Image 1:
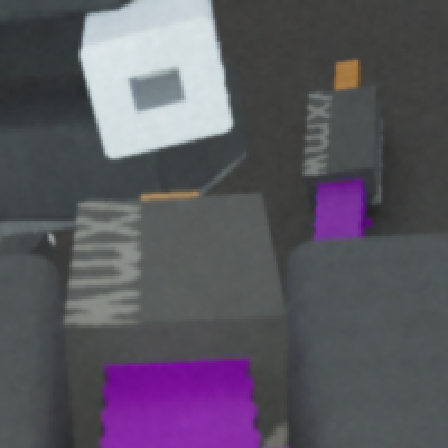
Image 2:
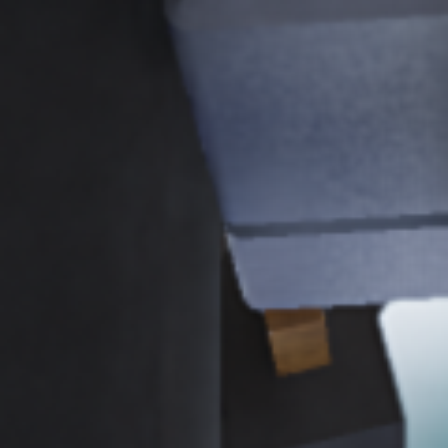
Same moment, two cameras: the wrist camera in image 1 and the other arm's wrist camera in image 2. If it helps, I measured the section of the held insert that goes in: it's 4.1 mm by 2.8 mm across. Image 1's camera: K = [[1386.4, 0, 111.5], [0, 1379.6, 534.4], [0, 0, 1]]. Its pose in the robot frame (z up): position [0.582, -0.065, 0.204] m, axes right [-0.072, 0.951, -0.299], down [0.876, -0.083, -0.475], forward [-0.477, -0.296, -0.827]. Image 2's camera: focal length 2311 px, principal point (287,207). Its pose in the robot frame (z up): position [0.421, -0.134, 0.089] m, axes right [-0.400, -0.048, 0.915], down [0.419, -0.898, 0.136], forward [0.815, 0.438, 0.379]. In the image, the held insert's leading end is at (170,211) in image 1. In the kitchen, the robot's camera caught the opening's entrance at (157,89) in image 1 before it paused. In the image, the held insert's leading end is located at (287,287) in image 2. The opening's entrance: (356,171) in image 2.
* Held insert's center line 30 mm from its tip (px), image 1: (178,403)
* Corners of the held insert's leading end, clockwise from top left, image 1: (141,194), (198,191), (199,227), (143,230)
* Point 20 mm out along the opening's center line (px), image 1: (158,167)
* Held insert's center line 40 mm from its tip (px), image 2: (314,430)
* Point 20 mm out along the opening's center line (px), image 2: (362,287)
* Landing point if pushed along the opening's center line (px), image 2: (265,176)
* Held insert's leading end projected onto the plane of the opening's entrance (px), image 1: (167,132)
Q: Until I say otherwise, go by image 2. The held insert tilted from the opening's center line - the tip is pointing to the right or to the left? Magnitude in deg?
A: 0°
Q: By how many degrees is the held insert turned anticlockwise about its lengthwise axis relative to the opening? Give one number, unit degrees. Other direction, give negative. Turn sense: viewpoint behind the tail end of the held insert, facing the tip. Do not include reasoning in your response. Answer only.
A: -11
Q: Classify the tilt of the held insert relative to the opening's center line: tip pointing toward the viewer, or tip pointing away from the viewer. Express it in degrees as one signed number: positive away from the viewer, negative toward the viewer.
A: 0
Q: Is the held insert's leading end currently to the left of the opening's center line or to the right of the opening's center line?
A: Left
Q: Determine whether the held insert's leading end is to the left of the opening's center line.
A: Yes
